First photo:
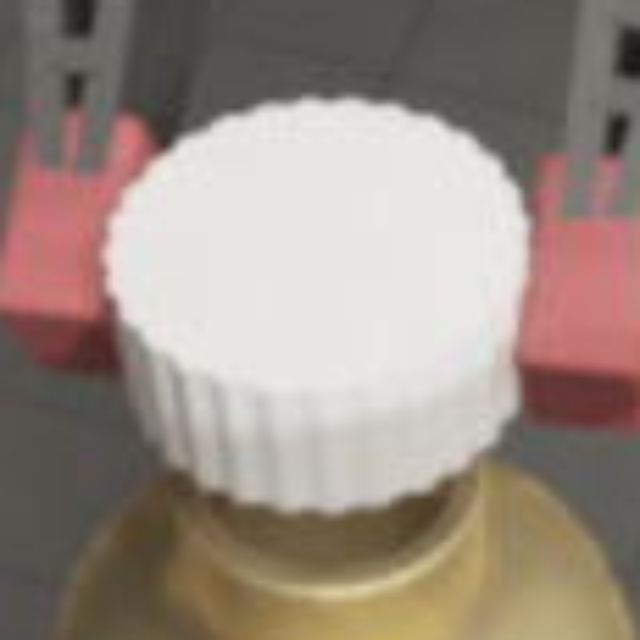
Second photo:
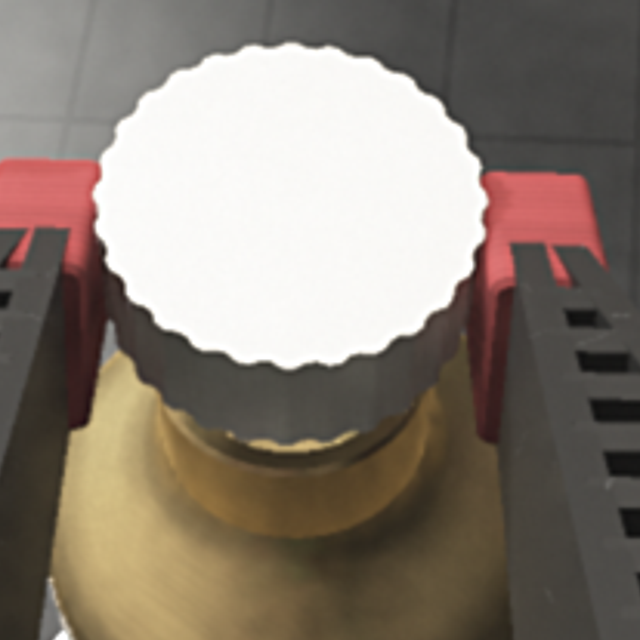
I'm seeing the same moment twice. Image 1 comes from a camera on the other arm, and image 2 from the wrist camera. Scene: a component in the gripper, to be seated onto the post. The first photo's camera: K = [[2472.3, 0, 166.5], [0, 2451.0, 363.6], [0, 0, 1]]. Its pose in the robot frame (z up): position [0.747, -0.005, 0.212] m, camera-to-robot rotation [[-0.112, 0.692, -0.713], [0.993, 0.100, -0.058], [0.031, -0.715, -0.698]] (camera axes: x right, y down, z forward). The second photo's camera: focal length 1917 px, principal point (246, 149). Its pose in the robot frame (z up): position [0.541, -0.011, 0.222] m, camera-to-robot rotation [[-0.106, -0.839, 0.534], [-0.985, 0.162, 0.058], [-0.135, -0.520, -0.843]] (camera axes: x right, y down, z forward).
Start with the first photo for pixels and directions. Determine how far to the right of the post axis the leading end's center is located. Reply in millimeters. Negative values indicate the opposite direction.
0.2
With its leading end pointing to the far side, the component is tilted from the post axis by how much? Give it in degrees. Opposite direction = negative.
-3
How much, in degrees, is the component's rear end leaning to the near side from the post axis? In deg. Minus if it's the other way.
-3
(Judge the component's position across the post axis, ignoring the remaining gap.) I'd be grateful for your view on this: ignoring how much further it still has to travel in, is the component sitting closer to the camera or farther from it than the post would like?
farther
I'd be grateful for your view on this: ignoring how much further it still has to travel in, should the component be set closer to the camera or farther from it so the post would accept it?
closer
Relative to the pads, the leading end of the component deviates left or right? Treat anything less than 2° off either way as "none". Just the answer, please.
none
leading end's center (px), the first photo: (326, 358)
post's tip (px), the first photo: (328, 466)
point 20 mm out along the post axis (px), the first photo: (319, 296)
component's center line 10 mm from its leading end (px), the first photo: (316, 263)
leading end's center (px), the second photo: (287, 282)
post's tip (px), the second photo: (291, 350)
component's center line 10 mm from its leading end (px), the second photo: (289, 214)
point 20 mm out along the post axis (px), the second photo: (285, 214)
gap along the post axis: 12.0 mm
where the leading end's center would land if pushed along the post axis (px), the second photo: (291, 360)
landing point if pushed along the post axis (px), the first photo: (331, 456)
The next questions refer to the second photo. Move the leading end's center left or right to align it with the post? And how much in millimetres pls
0.1 mm right
